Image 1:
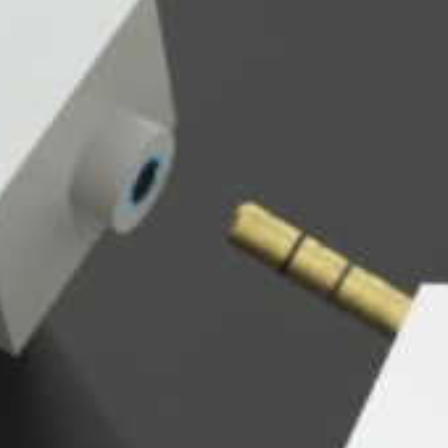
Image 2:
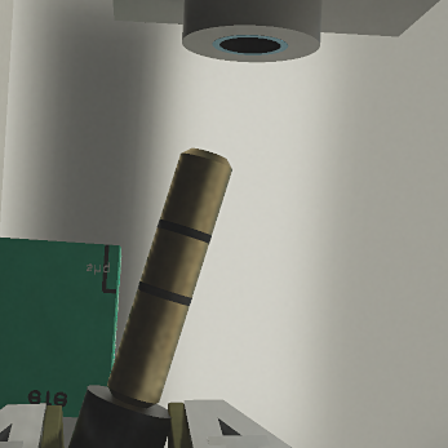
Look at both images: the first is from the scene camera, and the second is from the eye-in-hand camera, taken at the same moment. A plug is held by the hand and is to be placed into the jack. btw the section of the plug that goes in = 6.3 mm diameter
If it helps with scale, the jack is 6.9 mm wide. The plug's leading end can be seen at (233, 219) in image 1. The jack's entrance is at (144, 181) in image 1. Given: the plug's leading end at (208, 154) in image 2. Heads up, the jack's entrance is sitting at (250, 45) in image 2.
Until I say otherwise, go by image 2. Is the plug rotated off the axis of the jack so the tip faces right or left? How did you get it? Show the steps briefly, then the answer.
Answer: Tip at (208, 154)
30 mm back along its center line: (130, 401)
If it were straight, that would be at (193, 414)
The difference has a component of 63.1 px left
At about 8.75 px/mm, that's 63.1 / 8.75 = 7.2 mm
Its rear end leans asin(7.2 / 30) = 14° that way, so its tip points right
So: Right

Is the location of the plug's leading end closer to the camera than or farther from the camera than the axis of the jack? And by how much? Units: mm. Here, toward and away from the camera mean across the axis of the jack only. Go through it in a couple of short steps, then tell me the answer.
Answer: Image 2: tip at (208, 154), jack at (250, 45)
Image 1: tip at (233, 219), jack at (144, 181)
Let g be the gap along the axis, d the offset away from image 2's camera, and s the offset to the right in image 2
s ≈ -4.0 mm
In image 2 it looks 12.6 mm out along the axis: 0.96 g + 0.27 d + 0.01 s = 12.6
In image 1 it looks -0.9 mm across the axis (down is positive): -0.95 d - 0.3 s = -0.9
Solving: g = 12.5 mm, d = 2.2 mm
So: 2.2 mm farther

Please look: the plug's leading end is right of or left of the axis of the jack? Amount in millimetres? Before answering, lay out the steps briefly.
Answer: Tip at (208, 154), jack at (250, 45)
Gap along the axis ≈ 12.5 mm
Pushed straight in, it lands at (215, 49)
Its miss has a component of 34.4 px left
Scale that way ≈ 8.7 px/mm
Offset = 34.4 / 8.7 = 4.0 mm
So: 4.0 mm left
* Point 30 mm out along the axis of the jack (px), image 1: (333, 276)
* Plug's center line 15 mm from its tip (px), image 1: (327, 275)
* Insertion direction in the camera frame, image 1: [-0.86, -0.42, 0.30]
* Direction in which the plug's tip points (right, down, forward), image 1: [-0.86, -0.51, 0.08]
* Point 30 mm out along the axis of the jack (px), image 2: (234, 308)
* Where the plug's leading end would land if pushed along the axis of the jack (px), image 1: (156, 180)

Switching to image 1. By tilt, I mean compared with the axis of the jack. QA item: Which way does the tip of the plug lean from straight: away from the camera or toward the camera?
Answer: The tip leans 13° toward the camera.

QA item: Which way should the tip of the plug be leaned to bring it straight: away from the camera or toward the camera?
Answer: The tip should be leaned 13° away from the camera.
